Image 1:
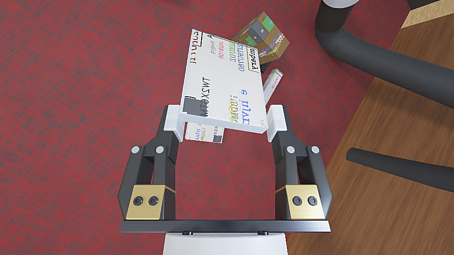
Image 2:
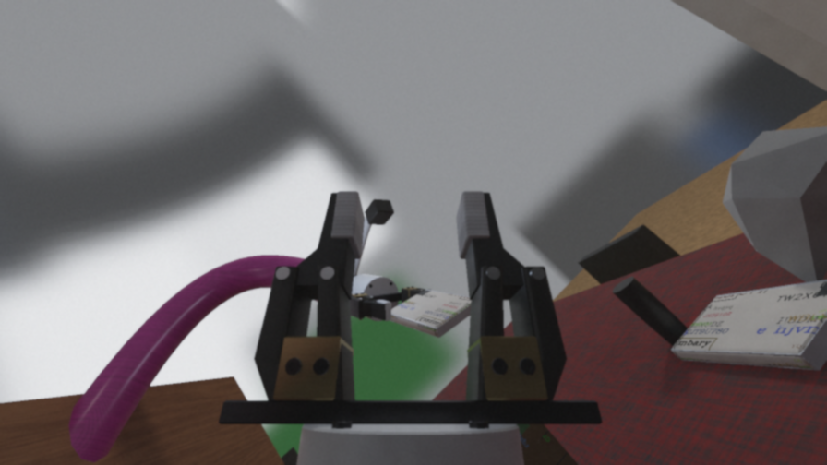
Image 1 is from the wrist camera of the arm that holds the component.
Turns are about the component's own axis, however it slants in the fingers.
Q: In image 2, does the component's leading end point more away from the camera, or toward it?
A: Toward
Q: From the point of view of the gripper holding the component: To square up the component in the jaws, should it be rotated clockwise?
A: No
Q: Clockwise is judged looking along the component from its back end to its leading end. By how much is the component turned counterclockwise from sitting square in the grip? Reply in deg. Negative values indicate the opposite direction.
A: -19
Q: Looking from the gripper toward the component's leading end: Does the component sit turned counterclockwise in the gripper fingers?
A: No
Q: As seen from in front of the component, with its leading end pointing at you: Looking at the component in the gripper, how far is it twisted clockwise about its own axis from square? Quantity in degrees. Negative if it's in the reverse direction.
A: -19
